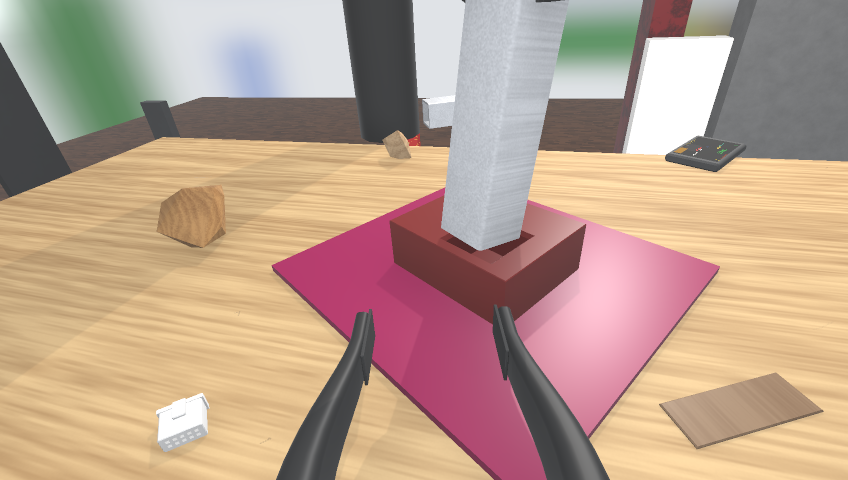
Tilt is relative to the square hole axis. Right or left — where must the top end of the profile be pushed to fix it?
It must be pushed to the left.

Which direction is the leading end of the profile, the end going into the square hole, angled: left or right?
left

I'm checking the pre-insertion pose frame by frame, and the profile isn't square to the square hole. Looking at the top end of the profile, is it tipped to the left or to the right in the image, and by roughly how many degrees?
To the right, about 7.1°

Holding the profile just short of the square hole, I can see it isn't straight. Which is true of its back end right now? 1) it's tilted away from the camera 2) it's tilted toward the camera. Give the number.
1

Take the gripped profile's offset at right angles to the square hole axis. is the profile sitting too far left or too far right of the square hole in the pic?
too far left

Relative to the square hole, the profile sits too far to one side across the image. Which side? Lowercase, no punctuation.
left

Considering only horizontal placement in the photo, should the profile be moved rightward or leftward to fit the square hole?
It should be moved rightward.

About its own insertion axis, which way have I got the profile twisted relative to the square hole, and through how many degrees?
Clockwise, through 5.2 degrees.

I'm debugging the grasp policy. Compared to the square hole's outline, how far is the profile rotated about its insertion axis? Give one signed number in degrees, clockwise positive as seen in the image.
5.2°
